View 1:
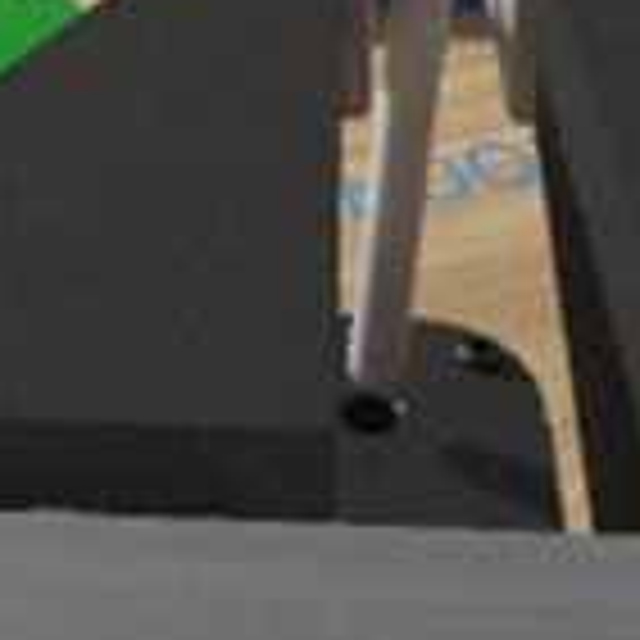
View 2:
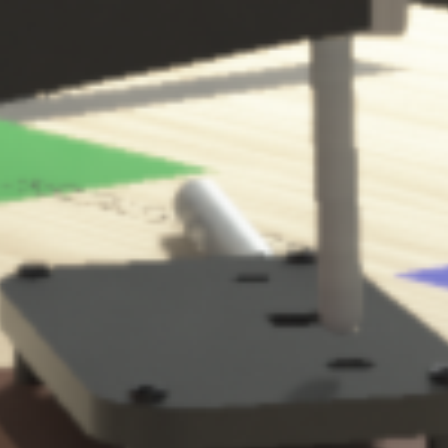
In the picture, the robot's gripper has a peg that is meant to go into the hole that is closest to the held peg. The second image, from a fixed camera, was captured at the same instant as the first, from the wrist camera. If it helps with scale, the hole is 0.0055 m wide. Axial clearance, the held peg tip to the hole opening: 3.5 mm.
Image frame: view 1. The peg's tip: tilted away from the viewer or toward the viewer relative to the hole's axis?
Away
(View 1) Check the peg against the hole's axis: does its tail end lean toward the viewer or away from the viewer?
Toward
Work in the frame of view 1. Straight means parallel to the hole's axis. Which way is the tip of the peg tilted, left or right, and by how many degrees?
Left, 4 degrees
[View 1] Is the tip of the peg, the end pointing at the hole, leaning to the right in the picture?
No
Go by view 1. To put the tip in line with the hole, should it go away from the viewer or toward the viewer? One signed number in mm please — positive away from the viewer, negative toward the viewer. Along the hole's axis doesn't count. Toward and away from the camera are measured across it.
0.9
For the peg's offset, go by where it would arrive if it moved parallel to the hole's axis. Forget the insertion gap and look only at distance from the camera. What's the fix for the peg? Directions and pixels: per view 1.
Move it away from the camera.
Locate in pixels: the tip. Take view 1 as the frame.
(374, 385)
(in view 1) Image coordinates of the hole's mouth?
(370, 413)
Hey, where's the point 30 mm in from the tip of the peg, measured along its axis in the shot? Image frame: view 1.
(411, 83)
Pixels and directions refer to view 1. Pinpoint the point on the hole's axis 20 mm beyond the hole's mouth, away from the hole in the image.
(380, 210)
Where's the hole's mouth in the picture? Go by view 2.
(349, 364)
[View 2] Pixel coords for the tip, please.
(342, 333)
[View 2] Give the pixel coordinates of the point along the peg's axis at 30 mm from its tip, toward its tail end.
(331, 67)
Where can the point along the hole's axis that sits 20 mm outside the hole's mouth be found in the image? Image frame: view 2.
(348, 184)
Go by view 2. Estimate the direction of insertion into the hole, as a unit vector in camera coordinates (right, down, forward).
[0.01, 1.00, 0.02]
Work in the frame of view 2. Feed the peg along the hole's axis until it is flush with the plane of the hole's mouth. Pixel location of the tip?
(342, 365)
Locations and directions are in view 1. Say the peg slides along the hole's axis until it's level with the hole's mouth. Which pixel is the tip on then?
(372, 420)
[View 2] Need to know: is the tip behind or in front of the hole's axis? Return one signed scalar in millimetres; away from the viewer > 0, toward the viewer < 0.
-0.4
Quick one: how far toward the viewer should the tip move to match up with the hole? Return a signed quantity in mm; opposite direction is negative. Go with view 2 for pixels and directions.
-0.4
